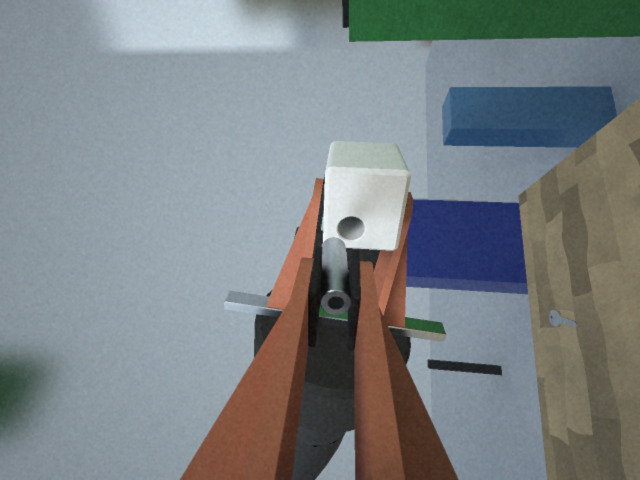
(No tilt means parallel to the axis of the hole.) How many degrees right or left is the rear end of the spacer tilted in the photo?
4° right.
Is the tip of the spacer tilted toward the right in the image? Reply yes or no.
no
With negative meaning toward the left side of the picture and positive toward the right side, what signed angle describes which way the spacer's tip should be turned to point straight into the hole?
+4°
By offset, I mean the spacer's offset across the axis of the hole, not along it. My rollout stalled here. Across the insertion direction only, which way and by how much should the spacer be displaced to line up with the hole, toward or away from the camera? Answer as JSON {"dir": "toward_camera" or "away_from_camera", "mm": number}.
{"dir": "away_from_camera", "mm": 1}
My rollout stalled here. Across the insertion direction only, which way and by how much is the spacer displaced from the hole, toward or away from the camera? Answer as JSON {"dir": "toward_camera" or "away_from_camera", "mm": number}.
{"dir": "toward_camera", "mm": 1}
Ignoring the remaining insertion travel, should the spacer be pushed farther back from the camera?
Yes.
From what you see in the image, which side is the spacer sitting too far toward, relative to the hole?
The left
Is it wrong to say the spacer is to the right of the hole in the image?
Yes
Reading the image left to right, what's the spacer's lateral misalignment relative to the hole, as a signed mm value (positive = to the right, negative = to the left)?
-6 mm
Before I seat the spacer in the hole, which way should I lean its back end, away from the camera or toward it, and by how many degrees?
Away from the camera, by 4 degrees.
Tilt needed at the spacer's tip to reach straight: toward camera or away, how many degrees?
Toward, 4°
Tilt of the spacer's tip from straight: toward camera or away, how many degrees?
Away, 4°
